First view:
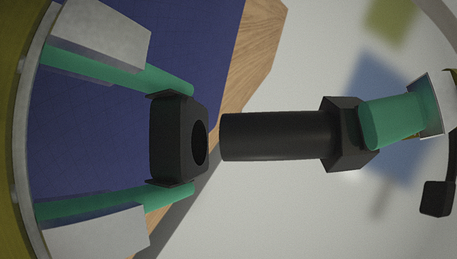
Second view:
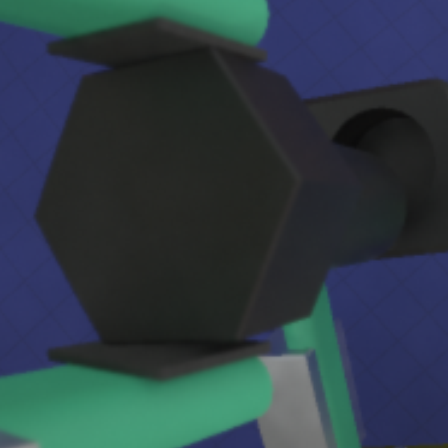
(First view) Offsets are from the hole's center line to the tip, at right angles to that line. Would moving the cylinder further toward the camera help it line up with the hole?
No

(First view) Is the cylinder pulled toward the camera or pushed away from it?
pulled

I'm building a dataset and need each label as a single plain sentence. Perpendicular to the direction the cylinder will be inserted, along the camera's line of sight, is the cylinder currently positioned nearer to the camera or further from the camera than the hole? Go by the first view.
It is positioned nearer to the camera.

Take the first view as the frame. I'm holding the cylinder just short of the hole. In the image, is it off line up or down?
up

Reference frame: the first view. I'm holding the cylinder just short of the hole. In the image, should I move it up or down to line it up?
down
